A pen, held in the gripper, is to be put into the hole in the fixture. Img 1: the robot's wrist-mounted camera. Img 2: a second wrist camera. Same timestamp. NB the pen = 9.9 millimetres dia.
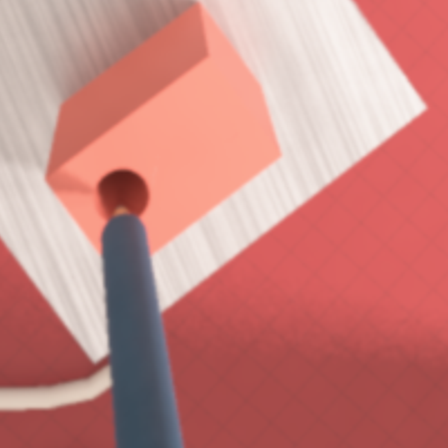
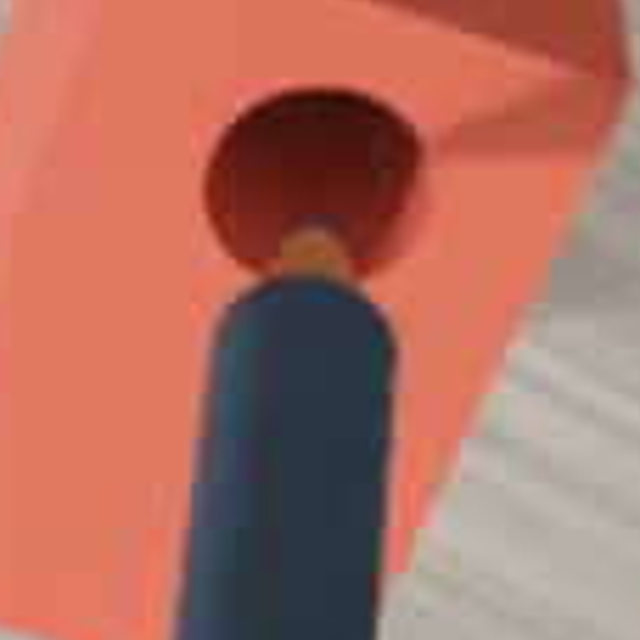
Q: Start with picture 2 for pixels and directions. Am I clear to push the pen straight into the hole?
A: Not yet. Tilt the pen's rear end 3° right and 4° closer to the camera, pivoting on its leading end. Then slide it straight in.
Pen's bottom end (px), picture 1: [120, 207]
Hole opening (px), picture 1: [121, 196]
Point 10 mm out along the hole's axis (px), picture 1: [120, 220]
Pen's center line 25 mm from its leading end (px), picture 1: [127, 271]
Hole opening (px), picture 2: [318, 190]
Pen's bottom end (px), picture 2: [317, 219]
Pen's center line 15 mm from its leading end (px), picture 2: [300, 384]
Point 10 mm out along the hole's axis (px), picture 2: [318, 285]
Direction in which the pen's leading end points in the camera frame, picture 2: [0.11, -0.71, 0.69]
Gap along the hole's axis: 4 mm
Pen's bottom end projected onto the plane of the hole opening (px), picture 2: [316, 182]
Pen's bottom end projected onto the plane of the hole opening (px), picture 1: [120, 198]
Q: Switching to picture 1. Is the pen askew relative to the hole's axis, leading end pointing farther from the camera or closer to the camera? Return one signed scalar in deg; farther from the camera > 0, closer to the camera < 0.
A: 2
